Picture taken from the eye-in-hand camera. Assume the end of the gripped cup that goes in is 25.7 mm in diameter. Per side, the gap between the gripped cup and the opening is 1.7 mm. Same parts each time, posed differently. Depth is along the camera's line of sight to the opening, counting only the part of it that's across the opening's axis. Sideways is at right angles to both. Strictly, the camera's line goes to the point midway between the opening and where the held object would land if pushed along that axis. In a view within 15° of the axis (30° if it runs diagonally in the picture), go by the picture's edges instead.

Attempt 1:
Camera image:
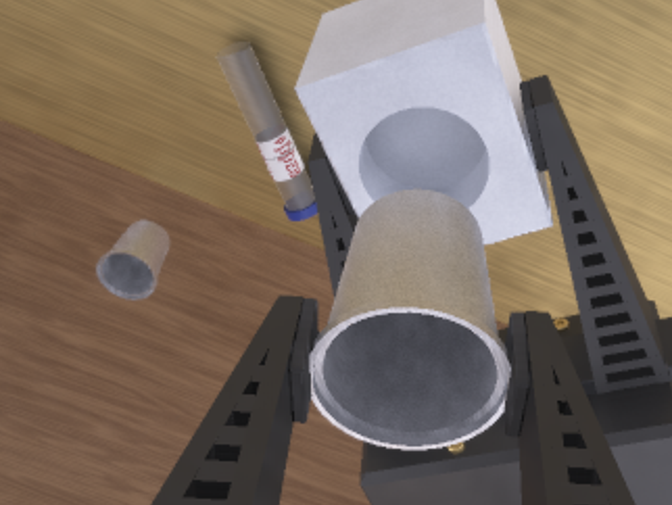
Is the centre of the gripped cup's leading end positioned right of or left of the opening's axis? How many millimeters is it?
0 mm

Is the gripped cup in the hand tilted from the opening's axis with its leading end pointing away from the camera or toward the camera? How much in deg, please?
3 degrees toward

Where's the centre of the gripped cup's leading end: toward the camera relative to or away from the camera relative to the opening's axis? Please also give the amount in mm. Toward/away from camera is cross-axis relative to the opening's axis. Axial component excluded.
3 mm away
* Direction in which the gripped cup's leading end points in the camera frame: [0.04, -0.65, 0.76]
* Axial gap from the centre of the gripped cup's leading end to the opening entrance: 25 mm

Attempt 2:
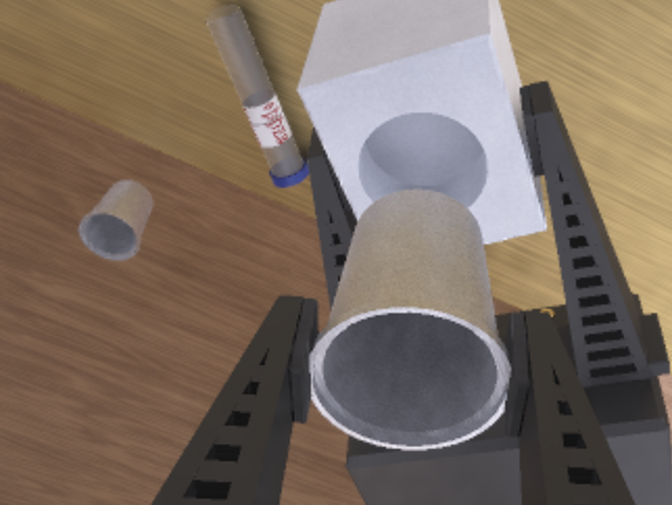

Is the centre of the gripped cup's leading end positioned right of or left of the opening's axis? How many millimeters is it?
0 mm

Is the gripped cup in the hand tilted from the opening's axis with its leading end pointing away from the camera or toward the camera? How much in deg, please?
0 degrees

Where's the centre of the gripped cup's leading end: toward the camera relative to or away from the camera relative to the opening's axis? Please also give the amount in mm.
0 mm
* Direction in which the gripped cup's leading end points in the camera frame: [0.04, -0.65, 0.76]
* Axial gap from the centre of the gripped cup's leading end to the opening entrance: 26 mm

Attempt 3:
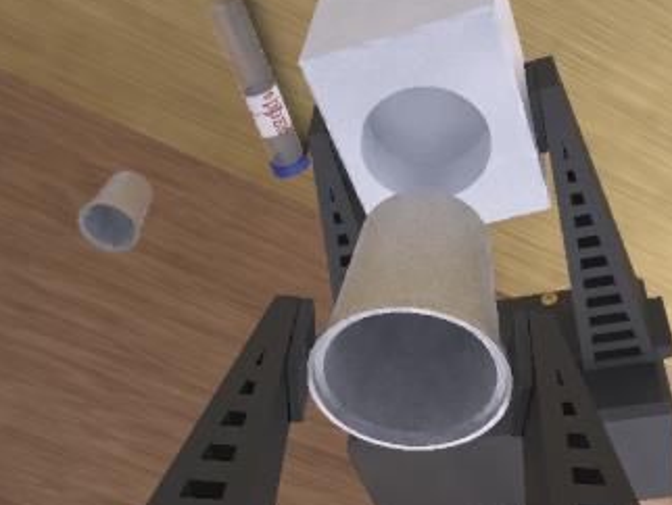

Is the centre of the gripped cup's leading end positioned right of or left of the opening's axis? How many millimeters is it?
1 mm right

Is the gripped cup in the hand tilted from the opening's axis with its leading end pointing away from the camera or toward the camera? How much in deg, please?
0 degrees

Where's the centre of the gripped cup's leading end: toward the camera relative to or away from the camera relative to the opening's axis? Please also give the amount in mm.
6 mm away
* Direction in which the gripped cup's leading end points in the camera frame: [0.08, -0.65, 0.76]
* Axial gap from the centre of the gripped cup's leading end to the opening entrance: 28 mm

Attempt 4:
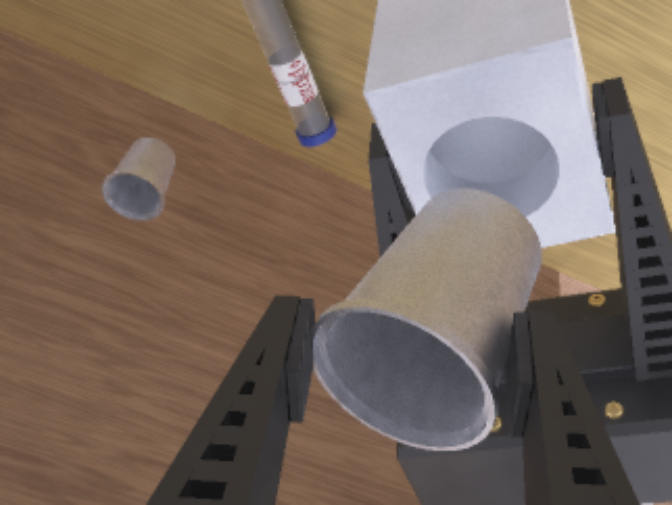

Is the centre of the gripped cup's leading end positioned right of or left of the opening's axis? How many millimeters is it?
3 mm left

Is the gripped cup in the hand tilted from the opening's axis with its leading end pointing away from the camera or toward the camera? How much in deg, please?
2 degrees away

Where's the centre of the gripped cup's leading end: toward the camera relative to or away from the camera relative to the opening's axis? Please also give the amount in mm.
0 mm
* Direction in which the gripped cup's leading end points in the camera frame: [0.40, -0.65, 0.64]
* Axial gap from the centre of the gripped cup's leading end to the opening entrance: 22 mm

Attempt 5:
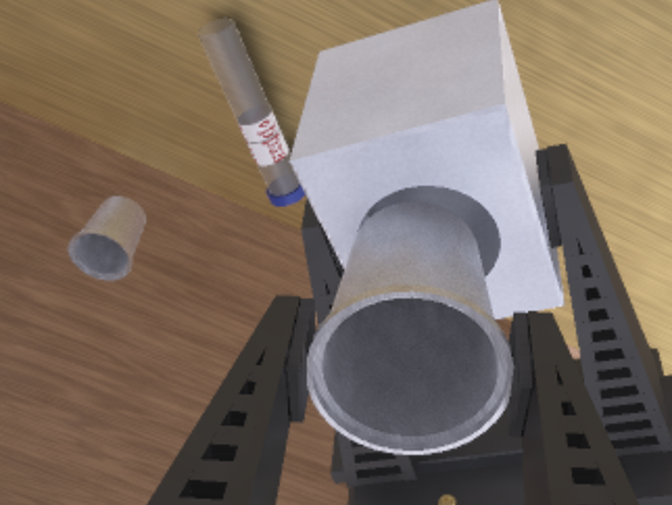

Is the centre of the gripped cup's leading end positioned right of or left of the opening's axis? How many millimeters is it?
3 mm left

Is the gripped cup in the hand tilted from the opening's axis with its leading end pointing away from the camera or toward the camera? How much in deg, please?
9 degrees away

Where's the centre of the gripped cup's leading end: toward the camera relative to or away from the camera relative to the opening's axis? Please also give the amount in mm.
2 mm away
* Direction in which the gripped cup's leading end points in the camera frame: [0.03, -0.54, 0.84]
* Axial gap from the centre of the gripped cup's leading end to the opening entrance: 2 mm

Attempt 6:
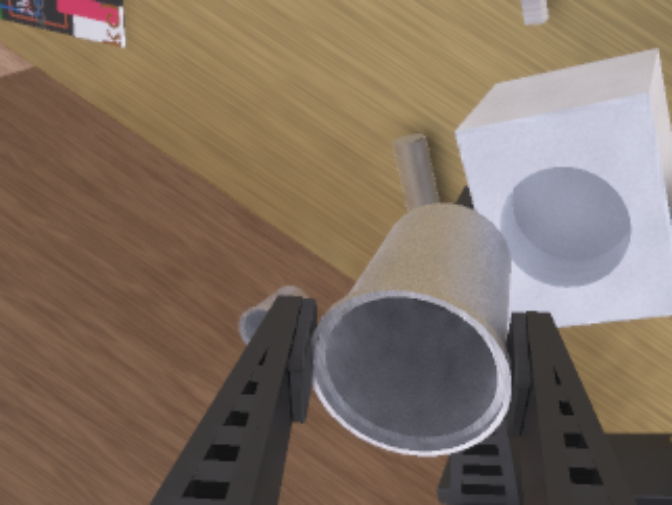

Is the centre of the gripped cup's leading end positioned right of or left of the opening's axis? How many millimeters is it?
19 mm left

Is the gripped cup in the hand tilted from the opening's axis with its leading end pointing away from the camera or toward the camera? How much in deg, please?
4 degrees toward
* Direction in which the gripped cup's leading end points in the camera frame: [0.20, -0.53, 0.82]
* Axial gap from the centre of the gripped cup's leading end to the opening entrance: 26 mm

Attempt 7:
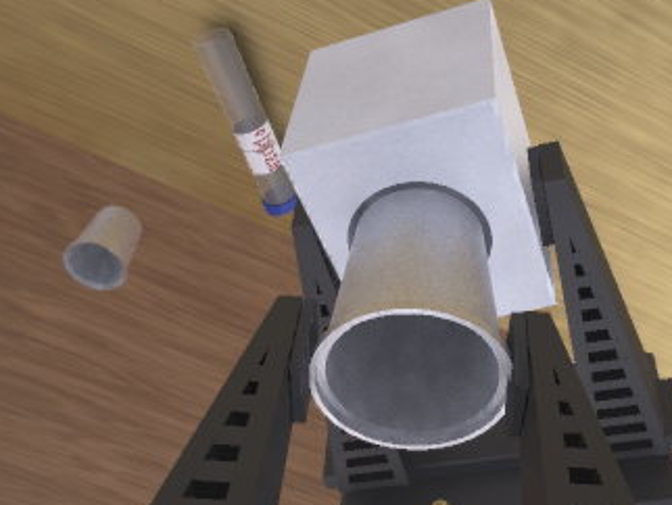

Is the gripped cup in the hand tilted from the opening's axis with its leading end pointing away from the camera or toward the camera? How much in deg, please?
0 degrees

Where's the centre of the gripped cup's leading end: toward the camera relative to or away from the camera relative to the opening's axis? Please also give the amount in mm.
1 mm toward
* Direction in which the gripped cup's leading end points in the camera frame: [0.04, -0.66, 0.75]
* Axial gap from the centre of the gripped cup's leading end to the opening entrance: 1 mm

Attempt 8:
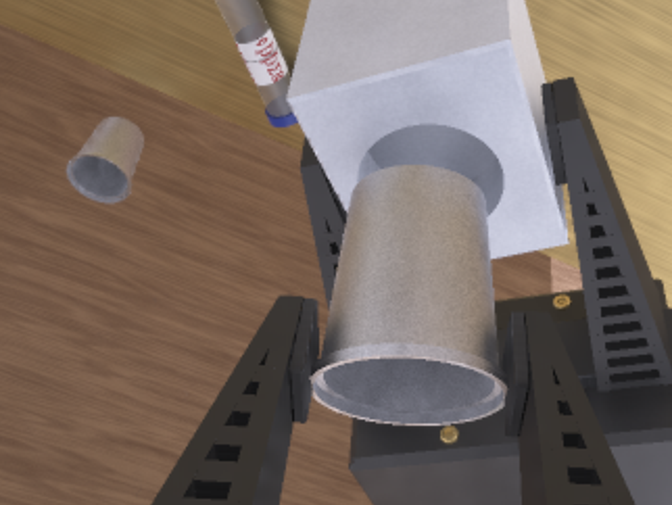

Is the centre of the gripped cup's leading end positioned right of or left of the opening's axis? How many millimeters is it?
2 mm left

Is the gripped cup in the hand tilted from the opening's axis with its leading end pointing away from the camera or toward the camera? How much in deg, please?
15 degrees toward

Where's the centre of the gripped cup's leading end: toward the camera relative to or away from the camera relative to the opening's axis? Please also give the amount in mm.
1 mm toward
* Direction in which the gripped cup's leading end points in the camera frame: [0.05, -0.89, 0.46]
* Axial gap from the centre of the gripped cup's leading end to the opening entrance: 8 mm
